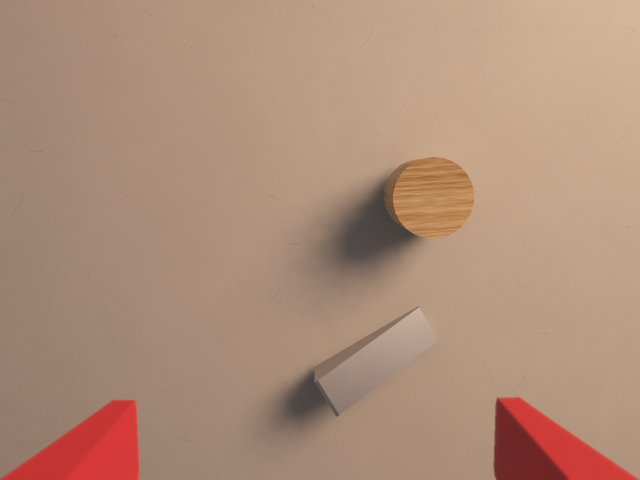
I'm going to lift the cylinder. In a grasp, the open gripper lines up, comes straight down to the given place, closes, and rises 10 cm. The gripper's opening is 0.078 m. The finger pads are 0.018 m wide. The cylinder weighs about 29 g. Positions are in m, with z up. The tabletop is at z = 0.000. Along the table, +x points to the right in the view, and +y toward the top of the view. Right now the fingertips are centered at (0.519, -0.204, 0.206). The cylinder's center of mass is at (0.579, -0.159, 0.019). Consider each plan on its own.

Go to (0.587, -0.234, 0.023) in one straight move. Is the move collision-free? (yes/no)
yes

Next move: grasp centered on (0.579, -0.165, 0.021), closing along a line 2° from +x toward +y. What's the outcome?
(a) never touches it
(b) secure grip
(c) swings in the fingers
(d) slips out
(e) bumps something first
b

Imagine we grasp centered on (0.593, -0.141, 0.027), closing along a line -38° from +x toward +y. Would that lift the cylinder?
No

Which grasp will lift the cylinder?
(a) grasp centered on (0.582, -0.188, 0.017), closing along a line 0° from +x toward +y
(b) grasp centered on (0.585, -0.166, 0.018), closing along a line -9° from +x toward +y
(b)

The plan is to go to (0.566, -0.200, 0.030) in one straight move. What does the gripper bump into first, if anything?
Nothing

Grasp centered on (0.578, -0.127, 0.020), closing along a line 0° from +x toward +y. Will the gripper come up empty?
Yes.

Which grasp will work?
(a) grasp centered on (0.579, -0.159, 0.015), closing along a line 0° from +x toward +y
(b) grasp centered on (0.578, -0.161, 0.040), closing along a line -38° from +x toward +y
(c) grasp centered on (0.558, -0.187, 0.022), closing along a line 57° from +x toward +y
(a)

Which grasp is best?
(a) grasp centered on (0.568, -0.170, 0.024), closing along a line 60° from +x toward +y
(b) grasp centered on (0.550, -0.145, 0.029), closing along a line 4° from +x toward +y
(a)

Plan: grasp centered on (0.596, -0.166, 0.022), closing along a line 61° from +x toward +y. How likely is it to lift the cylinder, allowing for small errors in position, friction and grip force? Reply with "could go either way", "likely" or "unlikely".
could go either way
